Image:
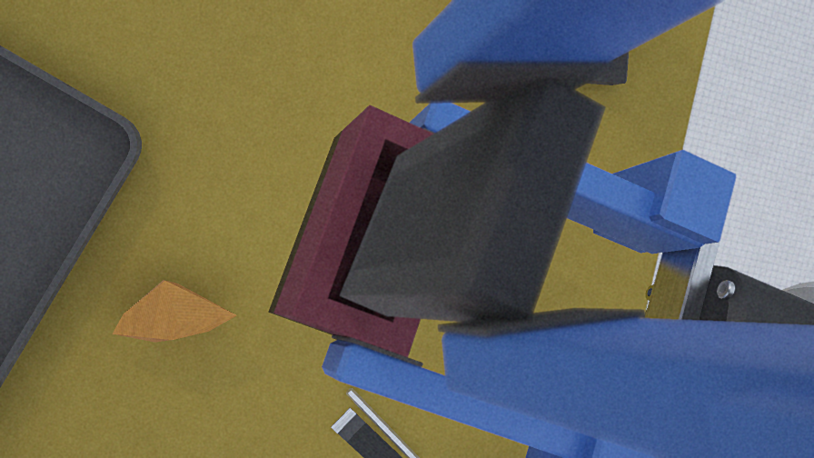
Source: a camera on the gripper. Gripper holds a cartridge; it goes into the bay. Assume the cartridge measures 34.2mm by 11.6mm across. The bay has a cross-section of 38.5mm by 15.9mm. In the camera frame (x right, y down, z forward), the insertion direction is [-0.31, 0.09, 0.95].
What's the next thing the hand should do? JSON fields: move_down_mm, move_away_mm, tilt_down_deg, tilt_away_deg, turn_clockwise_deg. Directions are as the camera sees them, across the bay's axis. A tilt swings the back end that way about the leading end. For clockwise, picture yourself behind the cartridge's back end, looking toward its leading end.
{"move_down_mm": -1.3, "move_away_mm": 0.1, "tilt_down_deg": 0, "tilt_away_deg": 0, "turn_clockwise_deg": -3}

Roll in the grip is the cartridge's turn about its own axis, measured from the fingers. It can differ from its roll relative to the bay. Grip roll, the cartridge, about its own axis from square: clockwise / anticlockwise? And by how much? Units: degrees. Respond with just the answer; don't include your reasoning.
28.4 degrees clockwise
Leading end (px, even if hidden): [390, 235]
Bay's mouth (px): [389, 229]
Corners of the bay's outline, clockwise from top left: [385, 138], [446, 166], [393, 322], [327, 298]
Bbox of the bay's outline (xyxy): [327, 138, 446, 322]
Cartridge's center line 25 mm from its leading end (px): [428, 225]
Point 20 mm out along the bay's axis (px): [418, 221]
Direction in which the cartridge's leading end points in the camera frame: [-0.31, 0.09, 0.95]

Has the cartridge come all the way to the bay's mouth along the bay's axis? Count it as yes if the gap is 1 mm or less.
Yes
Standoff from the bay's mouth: 0.1 mm
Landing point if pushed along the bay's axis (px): [390, 235]
